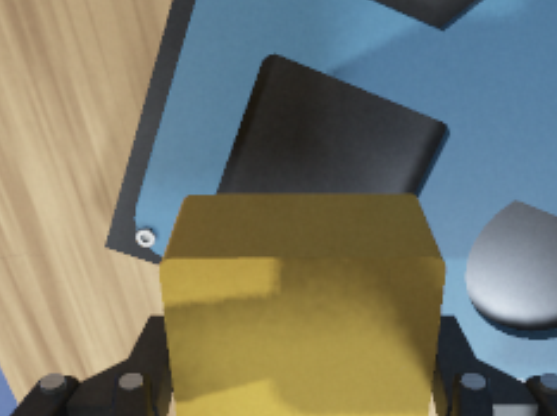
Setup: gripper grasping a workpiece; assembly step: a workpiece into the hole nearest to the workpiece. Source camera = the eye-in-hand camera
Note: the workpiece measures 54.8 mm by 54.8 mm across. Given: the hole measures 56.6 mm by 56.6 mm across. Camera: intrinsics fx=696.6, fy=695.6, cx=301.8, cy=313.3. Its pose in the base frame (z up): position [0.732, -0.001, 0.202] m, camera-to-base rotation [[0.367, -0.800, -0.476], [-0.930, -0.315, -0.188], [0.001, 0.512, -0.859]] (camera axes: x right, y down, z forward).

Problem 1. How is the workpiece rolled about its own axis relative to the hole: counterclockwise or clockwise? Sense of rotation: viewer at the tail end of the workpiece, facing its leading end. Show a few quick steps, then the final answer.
Across its leading end, its midline runs from (190, 298) to (410, 296)
Matched to the hole, that would run from (194, 262) to (400, 330)
So it's rolled about 22° counterclockwise
Answer: Counterclockwise

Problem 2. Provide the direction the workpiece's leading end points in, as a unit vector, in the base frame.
[0.00, 0.02, -1.00]

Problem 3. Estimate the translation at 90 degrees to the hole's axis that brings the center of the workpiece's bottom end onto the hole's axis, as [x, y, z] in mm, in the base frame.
[15.5, -1.1, 0.0]

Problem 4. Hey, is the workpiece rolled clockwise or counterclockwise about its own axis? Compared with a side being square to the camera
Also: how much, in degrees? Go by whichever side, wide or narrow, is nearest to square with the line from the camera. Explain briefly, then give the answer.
Across its leading end, its midline runs from (190, 298) to (410, 296)
Square to the camera, that would run from (190, 300) to (410, 294)
So it's rolled about 1° clockwise
Answer: 1 degree clockwise

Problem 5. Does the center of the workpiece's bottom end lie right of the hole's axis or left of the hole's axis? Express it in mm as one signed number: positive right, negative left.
-7.2

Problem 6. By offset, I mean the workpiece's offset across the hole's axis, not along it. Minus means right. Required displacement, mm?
-7.2 mm

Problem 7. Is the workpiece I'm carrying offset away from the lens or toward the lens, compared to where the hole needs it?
It's offset away from the lens.

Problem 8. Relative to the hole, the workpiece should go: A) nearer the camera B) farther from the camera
A

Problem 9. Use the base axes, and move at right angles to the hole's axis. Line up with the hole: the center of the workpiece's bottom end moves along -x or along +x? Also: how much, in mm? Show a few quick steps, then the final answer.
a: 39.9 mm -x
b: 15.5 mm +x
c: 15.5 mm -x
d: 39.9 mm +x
Move right ≈ 7.2 mm, along [0.40, -0.92, 0.00]
Move farther from the camera ≈ -13.7 mm, along [-0.92, -0.40, 0.00]
x: 7.2 × 0.4 + -13.7 × -0.92 = 15.5 mm
Answer: b

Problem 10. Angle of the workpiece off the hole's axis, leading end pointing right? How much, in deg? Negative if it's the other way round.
-1

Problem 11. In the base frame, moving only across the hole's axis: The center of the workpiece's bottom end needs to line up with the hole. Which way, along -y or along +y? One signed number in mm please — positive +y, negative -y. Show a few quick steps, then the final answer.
Move right ≈ 7.2 mm, along [0.40, -0.92, 0.00]
Move farther from the camera ≈ -13.7 mm, along [-0.92, -0.40, 0.00]
y: 7.2 × -0.92 + -13.7 × -0.4 = -1.1 mm
Answer: -1.1

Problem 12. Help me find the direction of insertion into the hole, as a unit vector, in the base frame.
[0.00, 0.00, -1.00]

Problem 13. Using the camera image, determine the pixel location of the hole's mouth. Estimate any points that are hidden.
(323, 180)

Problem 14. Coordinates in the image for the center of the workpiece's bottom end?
(300, 297)

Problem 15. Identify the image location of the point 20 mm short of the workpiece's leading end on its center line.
(302, 342)

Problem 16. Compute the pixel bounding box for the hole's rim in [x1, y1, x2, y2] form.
[202, 49, 454, 290]

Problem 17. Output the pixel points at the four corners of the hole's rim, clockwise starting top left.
(266, 49), (454, 126), (371, 290), (202, 230)

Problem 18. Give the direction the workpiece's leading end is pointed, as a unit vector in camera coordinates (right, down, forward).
[-0.02, -0.52, 0.85]

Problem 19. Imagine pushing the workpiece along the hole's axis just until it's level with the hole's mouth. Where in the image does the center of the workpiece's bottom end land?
(300, 224)

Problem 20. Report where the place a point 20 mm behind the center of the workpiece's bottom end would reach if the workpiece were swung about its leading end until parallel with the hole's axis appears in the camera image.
(300, 341)

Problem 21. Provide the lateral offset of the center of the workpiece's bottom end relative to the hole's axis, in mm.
15.5
